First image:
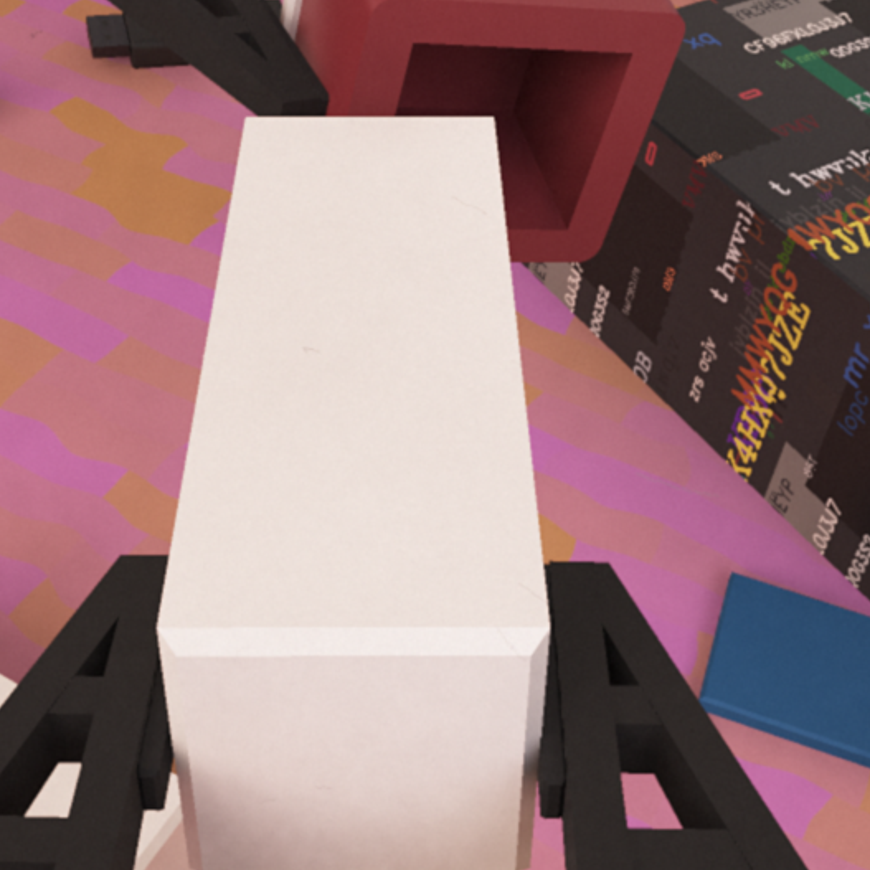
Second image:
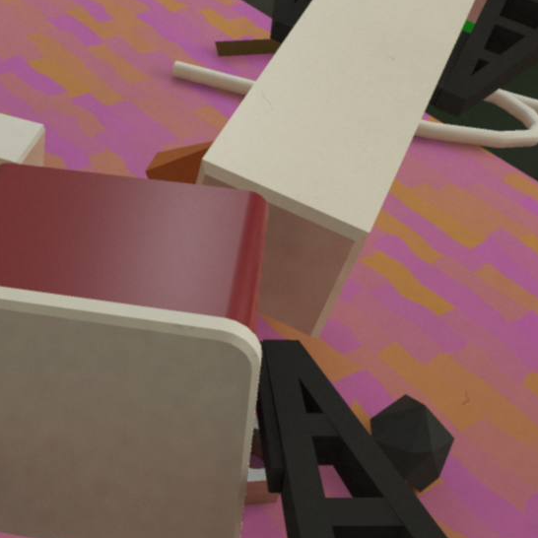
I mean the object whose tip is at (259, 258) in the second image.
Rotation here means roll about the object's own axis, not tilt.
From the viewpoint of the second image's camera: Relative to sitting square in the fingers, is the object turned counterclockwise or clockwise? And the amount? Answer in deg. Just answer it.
0.0°
